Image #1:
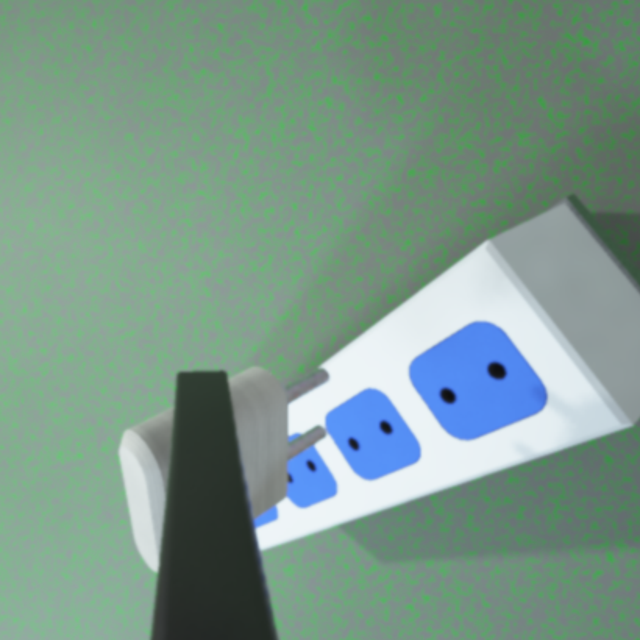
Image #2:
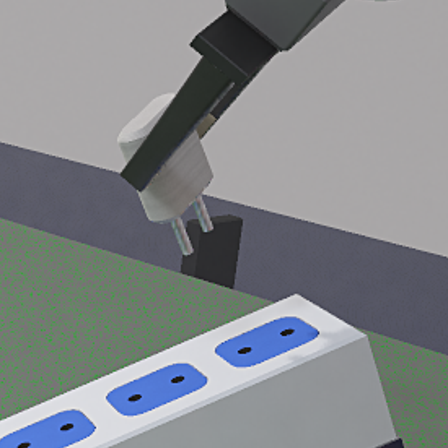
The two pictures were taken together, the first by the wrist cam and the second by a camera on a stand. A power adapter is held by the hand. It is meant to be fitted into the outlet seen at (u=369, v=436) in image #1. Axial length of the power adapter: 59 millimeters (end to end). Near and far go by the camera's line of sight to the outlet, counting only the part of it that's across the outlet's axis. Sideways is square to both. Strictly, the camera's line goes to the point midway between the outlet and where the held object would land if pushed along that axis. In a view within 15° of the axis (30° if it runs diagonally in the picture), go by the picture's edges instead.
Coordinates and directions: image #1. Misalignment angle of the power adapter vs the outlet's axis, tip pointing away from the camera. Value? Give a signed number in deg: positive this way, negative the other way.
-3
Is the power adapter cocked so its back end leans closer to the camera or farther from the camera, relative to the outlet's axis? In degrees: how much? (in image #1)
3° farther
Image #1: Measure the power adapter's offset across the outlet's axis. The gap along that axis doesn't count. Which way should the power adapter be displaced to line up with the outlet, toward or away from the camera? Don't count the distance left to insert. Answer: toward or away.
away
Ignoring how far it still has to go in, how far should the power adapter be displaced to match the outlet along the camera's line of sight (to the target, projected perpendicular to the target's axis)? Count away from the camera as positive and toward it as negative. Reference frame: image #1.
+41.0 mm
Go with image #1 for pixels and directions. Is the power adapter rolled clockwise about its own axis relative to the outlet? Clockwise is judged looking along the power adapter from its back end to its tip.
no
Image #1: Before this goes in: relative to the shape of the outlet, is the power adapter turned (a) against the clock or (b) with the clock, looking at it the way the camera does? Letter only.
a
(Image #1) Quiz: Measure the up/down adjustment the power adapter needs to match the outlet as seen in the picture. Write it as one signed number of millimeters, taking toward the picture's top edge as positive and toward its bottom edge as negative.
-15.8 mm
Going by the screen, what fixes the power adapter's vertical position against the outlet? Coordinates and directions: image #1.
Bring it lower
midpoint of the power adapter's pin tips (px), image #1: [323, 403]
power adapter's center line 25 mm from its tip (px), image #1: [254, 444]
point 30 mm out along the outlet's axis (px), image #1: [314, 474]
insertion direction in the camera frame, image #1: [0.77, -0.34, 0.55]
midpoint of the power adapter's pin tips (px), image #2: [198, 241]
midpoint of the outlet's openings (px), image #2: [156, 388]
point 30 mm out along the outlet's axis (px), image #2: [134, 323]
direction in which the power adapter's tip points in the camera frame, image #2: [0.41, 0.87, 0.28]
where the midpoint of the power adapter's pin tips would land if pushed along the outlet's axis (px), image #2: [228, 336]
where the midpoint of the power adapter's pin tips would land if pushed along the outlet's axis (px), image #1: [416, 347]
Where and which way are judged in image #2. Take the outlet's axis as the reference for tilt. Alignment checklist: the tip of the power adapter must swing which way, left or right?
left
